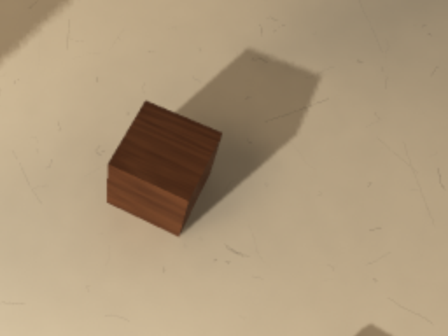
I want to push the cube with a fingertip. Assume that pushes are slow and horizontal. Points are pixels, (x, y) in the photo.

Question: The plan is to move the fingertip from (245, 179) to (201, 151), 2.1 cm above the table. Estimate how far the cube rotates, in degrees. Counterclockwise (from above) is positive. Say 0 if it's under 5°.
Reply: 15
